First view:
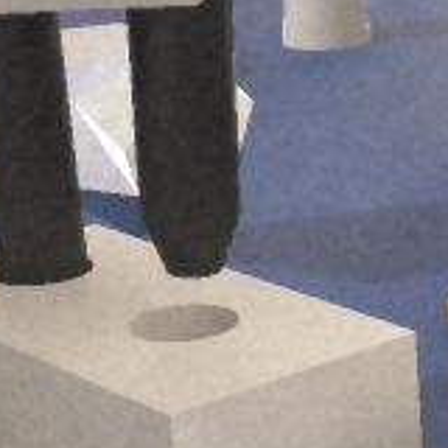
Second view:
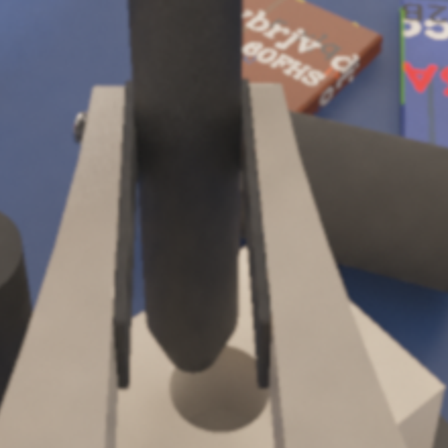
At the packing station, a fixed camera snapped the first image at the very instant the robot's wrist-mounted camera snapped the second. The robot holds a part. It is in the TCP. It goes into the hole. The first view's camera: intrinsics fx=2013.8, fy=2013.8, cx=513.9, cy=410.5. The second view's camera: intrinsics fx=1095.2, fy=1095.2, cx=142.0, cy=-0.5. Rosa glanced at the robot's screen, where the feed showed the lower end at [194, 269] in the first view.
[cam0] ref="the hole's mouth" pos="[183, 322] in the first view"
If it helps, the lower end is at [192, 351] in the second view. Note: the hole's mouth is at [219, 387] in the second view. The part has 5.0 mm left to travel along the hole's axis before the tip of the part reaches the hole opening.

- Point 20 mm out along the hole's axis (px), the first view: [165, 148]
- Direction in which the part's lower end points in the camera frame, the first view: [0.00, 0.93, 0.37]
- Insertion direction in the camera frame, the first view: [0.04, 0.93, 0.38]
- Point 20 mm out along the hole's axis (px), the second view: [219, 283]
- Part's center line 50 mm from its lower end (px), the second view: [185, 23]
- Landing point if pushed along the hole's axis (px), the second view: [193, 376]
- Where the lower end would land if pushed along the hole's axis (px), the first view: [198, 312]

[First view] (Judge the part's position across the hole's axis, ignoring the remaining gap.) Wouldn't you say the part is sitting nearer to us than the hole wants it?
No

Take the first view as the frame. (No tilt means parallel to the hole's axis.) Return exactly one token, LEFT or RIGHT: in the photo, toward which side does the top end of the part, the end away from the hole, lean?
RIGHT

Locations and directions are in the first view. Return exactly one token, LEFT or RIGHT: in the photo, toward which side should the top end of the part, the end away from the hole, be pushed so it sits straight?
LEFT
